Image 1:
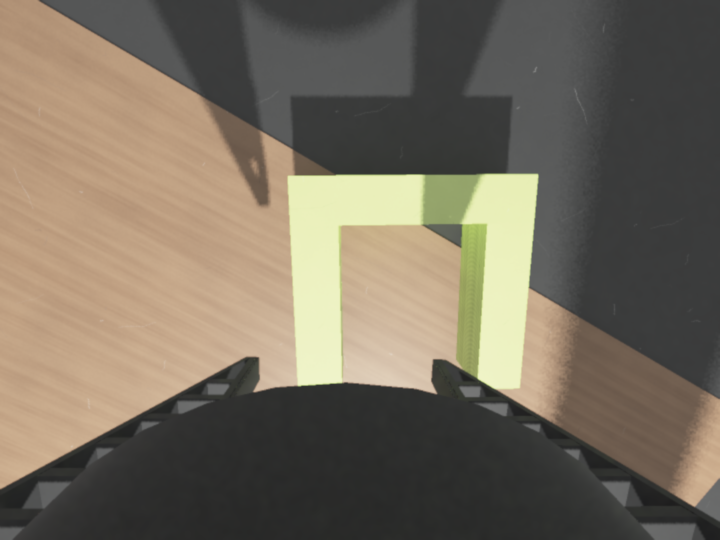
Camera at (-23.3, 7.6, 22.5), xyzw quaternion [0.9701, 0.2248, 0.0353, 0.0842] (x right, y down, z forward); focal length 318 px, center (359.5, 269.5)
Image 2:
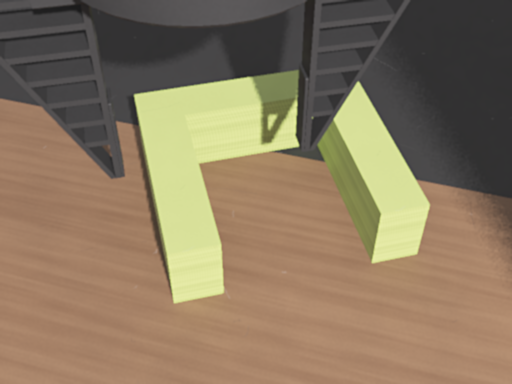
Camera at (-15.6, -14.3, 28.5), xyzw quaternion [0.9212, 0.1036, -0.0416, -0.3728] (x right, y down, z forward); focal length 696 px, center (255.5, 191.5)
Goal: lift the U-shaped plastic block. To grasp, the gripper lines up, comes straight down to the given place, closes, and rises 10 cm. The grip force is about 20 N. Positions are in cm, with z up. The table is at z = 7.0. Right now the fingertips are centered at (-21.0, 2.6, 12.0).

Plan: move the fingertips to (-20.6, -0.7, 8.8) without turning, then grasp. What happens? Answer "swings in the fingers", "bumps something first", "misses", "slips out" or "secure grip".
misses

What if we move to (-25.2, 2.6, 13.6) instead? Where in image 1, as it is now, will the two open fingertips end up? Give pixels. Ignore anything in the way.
(109, 337) and (321, 340)

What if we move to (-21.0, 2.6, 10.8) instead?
(268, 353) and (424, 355)
